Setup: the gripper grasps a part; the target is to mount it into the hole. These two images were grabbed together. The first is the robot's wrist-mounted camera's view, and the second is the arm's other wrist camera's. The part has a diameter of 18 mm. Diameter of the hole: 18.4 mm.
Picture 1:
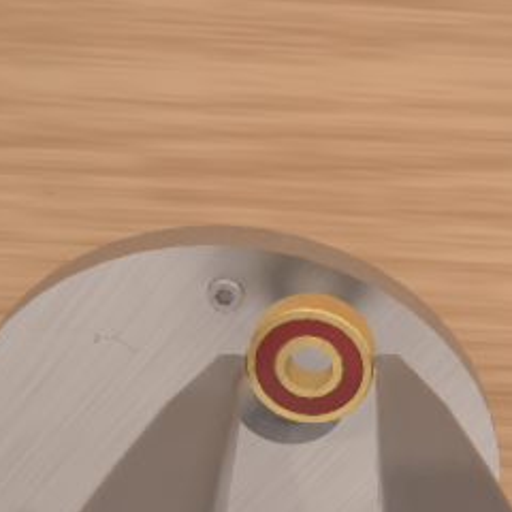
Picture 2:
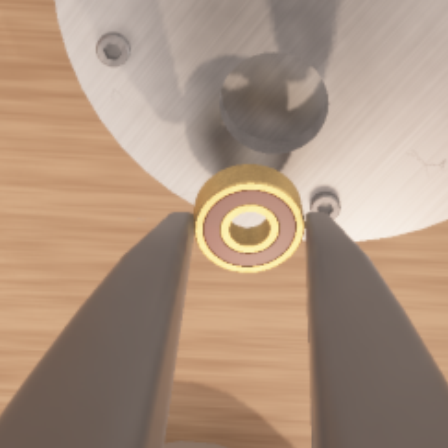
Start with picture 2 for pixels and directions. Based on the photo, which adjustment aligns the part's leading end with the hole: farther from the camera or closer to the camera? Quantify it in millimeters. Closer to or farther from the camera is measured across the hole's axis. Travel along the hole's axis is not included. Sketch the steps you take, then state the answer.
Picture 2: leading end at [248, 210], hole at [274, 104]
Picture 1: leading end at [313, 350], hole at [289, 398]
Let g be the gap along the axis, d the offset away from picture 2's camera, and s the offset to the right in picture 2
s ≈ -3.4 mm
In picture 2 it looks 17.6 mm out along the axis: 0.38 g + 0.93 d + 0.03 s = 17.6
In picture 1 it looks -7.1 mm out along the axis: 0.56 g - 0.83 d + 0.04 s = -7.1
Solving: g = 9.8 mm, d = 15.0 mm
Final answer: Closer, 15.0 mm
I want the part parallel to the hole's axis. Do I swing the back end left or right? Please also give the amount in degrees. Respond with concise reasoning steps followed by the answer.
Leading end at [248, 210]
10 mm back along its center line: [251, 245]
If it were straight, that would be at [245, 241]
The difference has a component of 5.6 px right
At about 6.36 px/mm, that's 5.6 / 6.36 = 0.9 mm
Its back end leans asin(0.9 / 10) = 5° that way, so its leading end points left
Final answer: Left, 5 deg
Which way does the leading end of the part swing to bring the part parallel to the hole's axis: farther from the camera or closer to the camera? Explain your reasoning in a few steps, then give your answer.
If it were straight, the part would be seen about 29° from end-on
It's seen about 34° from end-on
Its back end leans 34 - 29 = 5° farther from the camera, so its leading end points closer to the camera
Final answer: Farther
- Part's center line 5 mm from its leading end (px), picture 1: [309, 366]
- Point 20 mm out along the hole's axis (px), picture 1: [283, 476]
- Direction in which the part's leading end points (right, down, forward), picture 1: [0.08, -0.46, 0.89]
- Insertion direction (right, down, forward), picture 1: [0.00, -0.53, 0.85]
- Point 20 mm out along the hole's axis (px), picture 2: [272, 155]
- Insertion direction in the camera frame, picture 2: [0.00, -0.49, 0.87]
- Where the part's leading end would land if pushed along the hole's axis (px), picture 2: [249, 183]
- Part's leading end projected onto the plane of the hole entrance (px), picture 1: [315, 316]
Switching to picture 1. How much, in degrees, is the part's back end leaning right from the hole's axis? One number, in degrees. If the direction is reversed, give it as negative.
-5
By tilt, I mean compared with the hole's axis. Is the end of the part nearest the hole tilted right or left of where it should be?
right
